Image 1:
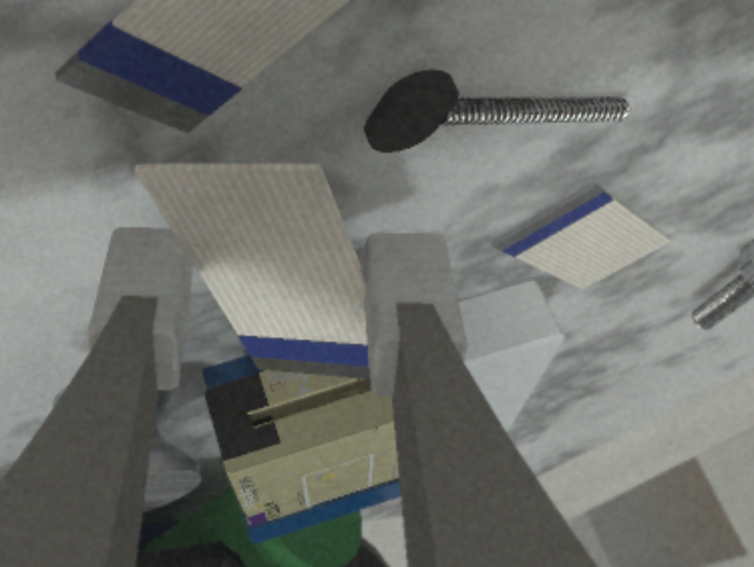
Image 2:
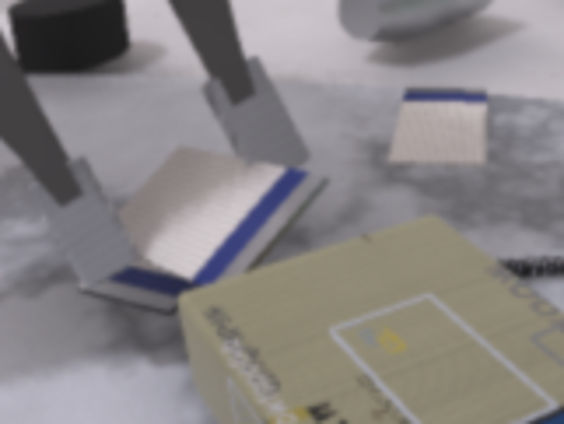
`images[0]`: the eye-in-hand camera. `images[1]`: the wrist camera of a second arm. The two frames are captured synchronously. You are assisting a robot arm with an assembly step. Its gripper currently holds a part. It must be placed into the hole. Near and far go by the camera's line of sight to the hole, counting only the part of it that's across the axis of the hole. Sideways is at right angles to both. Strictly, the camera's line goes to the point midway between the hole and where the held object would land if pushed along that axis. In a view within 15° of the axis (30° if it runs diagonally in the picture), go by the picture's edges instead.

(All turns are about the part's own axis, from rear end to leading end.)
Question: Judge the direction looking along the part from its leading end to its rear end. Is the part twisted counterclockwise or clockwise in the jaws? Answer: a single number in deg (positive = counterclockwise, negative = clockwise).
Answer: +13

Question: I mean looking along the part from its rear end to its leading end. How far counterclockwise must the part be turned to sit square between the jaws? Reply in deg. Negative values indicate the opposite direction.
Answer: +13

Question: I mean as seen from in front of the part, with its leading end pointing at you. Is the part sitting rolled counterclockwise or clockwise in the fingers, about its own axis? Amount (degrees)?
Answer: counterclockwise, 13 degrees
